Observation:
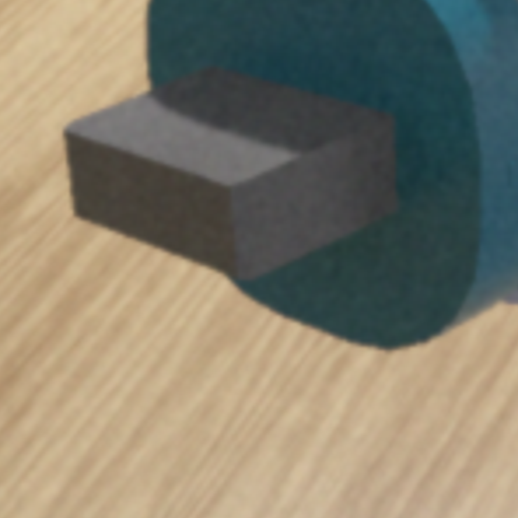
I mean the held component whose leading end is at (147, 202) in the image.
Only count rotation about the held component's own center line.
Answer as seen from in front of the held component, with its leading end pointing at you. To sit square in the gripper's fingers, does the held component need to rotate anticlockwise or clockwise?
Clockwise
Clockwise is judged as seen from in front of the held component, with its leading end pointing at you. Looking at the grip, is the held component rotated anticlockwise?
Yes
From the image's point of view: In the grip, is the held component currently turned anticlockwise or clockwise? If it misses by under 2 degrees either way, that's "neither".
Anticlockwise
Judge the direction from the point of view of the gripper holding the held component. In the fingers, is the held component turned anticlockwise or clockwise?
Clockwise
